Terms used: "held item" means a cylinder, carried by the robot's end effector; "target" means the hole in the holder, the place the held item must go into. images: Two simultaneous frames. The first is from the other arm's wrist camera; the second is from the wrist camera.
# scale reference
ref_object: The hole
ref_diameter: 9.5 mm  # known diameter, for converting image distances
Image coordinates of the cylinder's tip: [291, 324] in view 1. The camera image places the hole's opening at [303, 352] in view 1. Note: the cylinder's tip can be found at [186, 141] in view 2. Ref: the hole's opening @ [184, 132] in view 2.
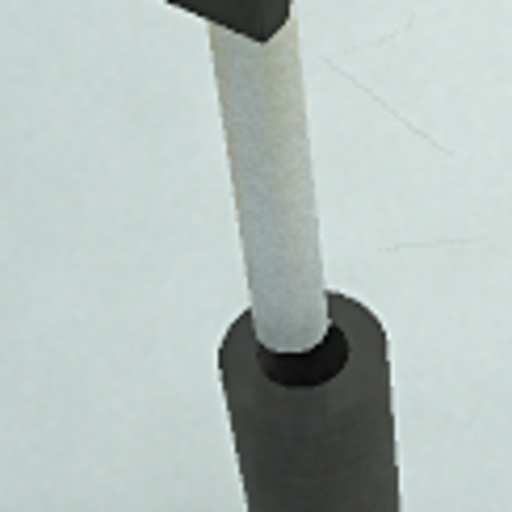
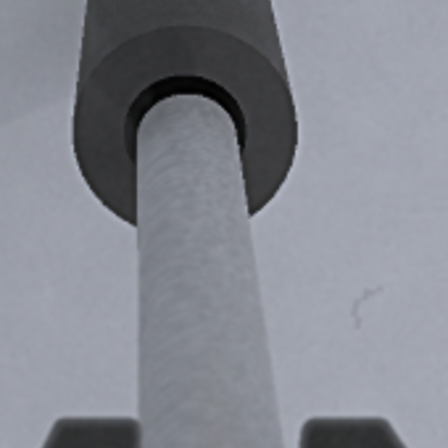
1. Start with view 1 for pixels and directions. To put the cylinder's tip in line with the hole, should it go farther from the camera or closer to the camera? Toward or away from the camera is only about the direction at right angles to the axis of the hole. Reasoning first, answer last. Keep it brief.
View 1: leading end at [291, 324], hole at [303, 352]
View 2: leading end at [186, 141], hole at [184, 132]
Let g be the gap along the axis, d the offset away from view 1's camera, and s the offset to the right in view 1
s ≈ -0.8 mm
In view 1 it looks 2.9 mm out along the axis: 0.64 g + 0.77 d = 2.9
In view 2 it looks 0.6 mm out along the axis: 0.4 g - 0.51 d + 0.76 s = 0.6
Solving: g = 3.8 mm, d = 0.6 mm
Final answer: Closer
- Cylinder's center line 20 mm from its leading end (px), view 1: [273, 182]
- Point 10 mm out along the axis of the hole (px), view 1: [294, 287]
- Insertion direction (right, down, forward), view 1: [0.03, 0.69, 0.72]
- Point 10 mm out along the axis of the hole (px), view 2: [187, 190]
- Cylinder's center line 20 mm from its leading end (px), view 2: [197, 276]
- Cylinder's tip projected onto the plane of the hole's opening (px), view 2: [185, 120]
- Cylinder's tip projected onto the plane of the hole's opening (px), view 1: [295, 348]
